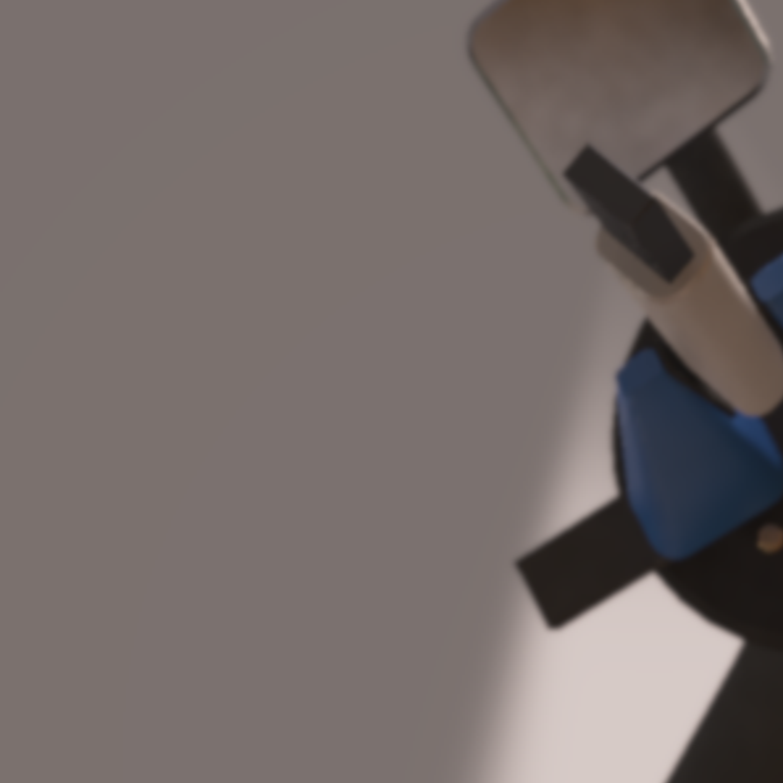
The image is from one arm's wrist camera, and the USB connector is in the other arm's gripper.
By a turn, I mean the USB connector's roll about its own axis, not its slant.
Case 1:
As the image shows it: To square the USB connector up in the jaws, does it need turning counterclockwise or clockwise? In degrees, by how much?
clockwise, 20°

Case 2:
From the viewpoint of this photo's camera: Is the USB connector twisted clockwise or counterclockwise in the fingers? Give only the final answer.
counterclockwise

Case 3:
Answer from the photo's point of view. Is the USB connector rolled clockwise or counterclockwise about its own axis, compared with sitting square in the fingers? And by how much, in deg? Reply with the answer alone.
counterclockwise, 20°
